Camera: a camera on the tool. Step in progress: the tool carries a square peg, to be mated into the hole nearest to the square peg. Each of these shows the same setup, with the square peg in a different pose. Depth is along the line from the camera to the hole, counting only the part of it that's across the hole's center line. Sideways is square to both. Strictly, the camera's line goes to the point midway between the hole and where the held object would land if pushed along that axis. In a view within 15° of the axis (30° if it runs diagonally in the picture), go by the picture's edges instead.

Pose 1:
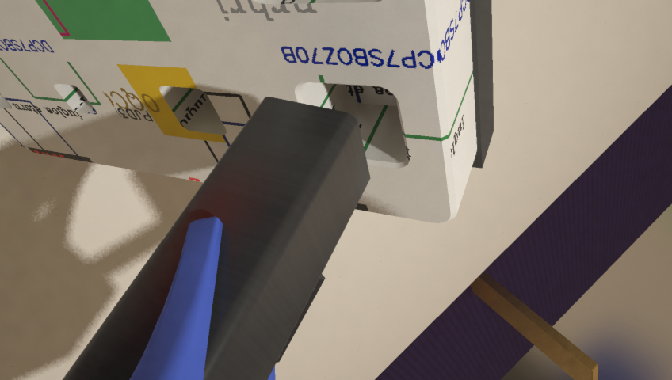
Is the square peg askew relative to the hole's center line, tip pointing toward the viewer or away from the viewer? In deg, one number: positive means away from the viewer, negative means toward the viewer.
-4
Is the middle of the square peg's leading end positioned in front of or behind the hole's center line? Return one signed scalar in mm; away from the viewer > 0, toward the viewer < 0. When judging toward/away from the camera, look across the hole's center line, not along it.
-9

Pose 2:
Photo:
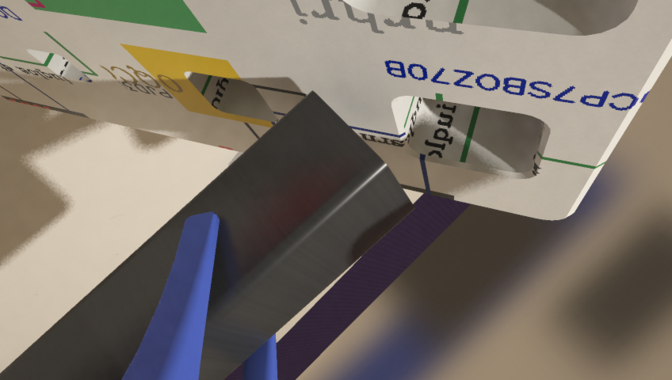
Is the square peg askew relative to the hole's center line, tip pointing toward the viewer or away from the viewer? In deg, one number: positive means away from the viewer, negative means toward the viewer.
-13
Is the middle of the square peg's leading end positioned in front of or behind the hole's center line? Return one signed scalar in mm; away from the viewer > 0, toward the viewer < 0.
-2

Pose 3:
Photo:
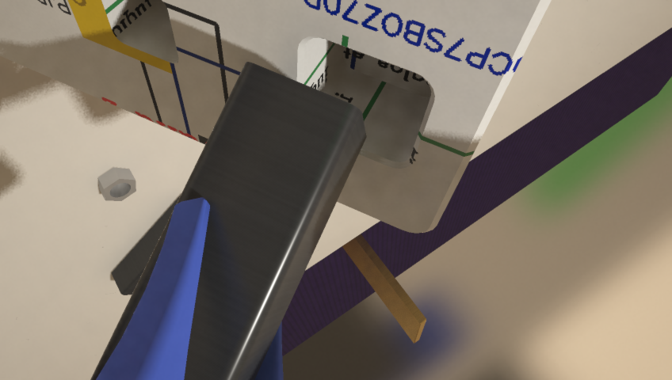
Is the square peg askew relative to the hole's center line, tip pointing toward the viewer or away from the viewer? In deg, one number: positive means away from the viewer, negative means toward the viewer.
-27
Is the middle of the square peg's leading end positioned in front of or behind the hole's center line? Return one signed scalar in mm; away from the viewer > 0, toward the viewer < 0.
-1

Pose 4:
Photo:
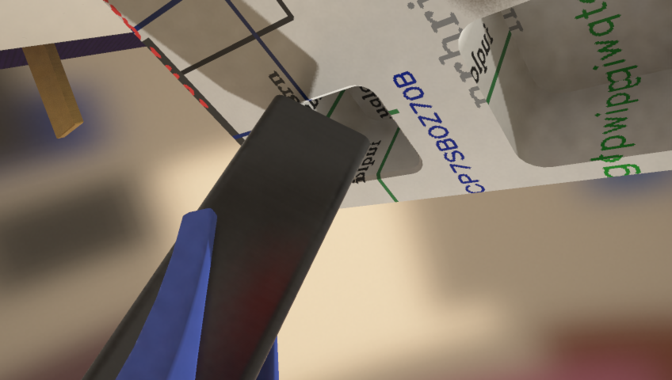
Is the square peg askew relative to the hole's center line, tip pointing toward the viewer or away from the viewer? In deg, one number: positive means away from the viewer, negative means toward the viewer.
0
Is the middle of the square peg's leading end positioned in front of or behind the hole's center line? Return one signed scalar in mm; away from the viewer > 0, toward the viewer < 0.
-1
